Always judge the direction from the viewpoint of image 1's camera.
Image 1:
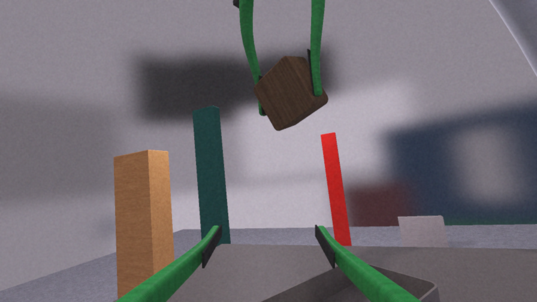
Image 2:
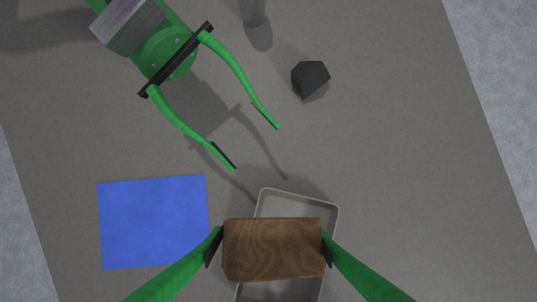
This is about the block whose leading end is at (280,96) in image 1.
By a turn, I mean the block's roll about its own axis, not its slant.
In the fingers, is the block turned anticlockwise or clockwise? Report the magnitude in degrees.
15° anticlockwise
